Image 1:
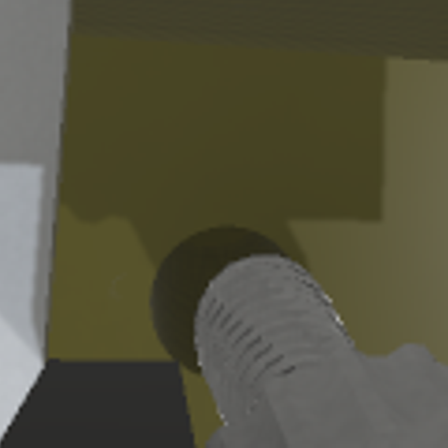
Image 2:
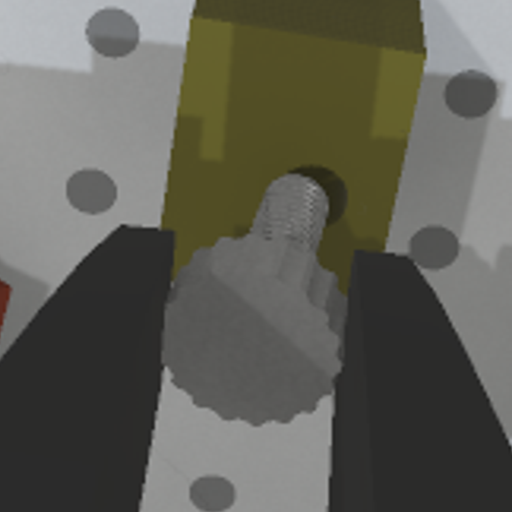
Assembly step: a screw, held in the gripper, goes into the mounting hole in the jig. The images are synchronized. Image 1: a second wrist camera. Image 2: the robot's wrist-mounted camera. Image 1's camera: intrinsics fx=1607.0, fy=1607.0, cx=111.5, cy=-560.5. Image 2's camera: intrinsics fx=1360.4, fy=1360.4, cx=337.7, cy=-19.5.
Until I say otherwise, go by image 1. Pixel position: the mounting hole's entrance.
[227, 303]
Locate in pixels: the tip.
[260, 322]
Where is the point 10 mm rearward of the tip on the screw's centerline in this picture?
[306, 420]
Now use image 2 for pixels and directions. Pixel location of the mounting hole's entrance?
[311, 197]
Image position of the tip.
[296, 201]
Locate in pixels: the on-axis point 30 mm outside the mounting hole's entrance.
[303, 347]
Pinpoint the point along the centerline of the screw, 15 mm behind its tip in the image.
[272, 274]
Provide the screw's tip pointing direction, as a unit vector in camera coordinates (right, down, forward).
[0.15, -0.38, 0.91]
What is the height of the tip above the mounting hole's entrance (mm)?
1.6
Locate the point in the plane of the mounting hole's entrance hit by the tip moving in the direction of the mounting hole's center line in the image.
[297, 194]
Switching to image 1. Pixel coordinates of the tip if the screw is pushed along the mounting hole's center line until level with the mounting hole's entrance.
[258, 307]
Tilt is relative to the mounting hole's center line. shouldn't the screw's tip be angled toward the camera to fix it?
yes
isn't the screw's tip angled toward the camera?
no
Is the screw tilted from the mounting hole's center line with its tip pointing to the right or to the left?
left
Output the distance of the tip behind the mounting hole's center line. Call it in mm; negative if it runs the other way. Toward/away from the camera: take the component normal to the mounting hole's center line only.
0.5
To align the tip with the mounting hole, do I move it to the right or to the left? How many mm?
1.7 mm left
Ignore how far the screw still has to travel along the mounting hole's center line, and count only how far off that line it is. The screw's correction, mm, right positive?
-1.7 mm
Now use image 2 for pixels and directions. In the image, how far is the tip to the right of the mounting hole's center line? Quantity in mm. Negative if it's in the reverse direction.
-1.8
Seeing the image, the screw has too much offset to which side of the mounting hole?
The left
